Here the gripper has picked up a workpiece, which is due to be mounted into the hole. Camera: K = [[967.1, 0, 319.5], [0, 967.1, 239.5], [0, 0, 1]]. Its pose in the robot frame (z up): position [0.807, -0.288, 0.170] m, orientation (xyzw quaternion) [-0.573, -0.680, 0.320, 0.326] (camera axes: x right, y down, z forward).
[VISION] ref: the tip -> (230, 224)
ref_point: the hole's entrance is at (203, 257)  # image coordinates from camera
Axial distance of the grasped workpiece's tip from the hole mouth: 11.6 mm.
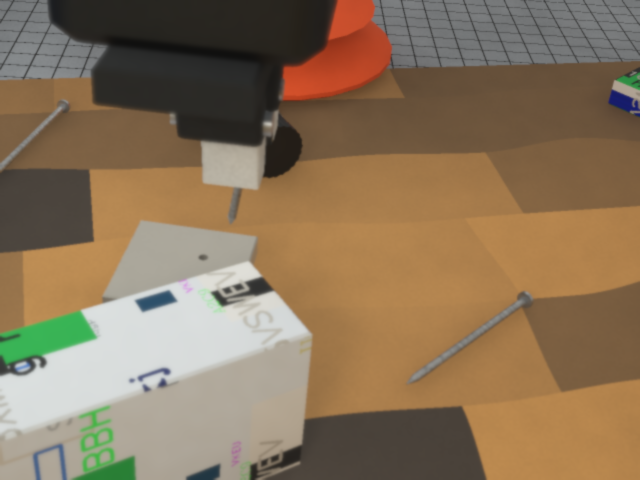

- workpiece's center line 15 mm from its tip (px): (237, 189)
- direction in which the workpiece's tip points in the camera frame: [-0.19, 0.54, 0.82]
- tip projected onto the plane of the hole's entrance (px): (229, 260)

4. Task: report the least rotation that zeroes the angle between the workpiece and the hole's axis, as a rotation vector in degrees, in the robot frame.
[10, -20, 0]

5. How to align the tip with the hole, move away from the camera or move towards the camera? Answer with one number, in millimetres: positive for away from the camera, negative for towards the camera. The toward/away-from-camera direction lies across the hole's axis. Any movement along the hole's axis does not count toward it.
1.2

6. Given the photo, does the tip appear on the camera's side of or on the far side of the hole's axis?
camera's side

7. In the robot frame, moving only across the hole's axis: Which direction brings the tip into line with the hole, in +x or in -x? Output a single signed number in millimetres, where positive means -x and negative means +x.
-0.2

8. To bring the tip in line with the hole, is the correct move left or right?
left

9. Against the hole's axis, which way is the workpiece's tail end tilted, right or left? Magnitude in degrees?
right, 5°

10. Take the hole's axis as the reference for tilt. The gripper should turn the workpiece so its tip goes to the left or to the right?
So the tip goes to the right.

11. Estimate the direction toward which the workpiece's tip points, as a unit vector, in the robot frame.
[-0.33, -0.17, -0.93]

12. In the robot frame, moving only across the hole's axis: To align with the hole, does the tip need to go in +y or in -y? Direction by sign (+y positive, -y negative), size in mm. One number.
-6.8

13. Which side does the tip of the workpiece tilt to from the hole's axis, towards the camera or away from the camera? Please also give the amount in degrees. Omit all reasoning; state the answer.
away, 21°
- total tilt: 22°
